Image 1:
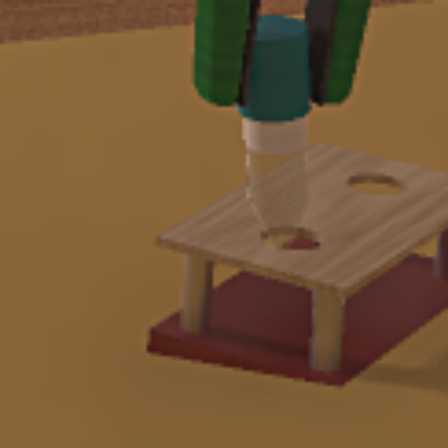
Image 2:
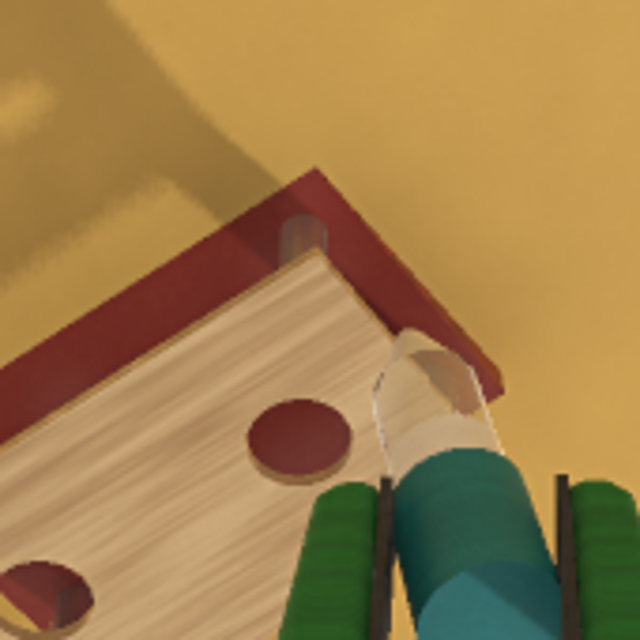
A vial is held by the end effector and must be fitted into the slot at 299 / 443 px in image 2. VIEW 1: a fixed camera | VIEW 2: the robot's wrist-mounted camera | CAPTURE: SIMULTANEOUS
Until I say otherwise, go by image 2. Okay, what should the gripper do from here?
Tilt the vial's rear end 7° left, pivoting on its tip. Shift the vial 10.9 mm left and 15.2 mm away from the camera. Then guide it straight in.
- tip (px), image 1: (282, 249)
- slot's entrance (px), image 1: (292, 238)
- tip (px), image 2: (408, 339)
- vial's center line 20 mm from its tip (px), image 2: (448, 474)
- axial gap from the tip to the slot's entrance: 5.2 mm
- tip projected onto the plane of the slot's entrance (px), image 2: (406, 308)
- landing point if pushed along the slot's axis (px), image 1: (280, 279)
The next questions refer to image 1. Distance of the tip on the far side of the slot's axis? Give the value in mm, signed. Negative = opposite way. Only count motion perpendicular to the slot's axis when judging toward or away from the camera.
-18.6
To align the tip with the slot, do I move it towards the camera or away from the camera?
away
